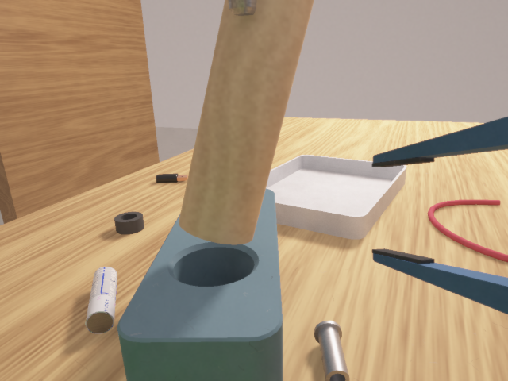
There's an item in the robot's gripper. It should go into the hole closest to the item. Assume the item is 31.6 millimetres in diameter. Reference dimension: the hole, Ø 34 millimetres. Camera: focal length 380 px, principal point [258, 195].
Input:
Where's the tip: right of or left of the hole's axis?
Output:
right

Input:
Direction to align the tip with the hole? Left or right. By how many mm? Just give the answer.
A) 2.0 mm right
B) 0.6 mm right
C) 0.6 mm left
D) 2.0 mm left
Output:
D

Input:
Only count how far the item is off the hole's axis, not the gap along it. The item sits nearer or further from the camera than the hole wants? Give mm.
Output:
Further, 3.6 mm.

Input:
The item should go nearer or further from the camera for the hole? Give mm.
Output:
Nearer, 3.6 mm.

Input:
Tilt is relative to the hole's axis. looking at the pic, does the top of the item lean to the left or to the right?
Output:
right

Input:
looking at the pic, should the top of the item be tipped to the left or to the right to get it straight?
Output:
left

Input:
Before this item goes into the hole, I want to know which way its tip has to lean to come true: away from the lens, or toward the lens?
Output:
Away from the lens

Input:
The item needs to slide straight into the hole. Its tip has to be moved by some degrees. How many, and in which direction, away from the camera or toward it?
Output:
4 degrees, away from the camera.
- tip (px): [216, 228]
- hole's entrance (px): [213, 261]
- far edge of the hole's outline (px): [212, 243]
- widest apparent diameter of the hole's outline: 81 px
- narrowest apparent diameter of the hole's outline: 40 px
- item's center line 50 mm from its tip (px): [244, 110]
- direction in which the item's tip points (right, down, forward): [-0.24, 0.95, 0.22]
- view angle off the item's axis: 71°

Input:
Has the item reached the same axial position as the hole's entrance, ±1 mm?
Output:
no
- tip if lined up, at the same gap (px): [211, 232]
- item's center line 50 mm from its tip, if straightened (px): [208, 107]
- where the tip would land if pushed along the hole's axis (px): [218, 257]
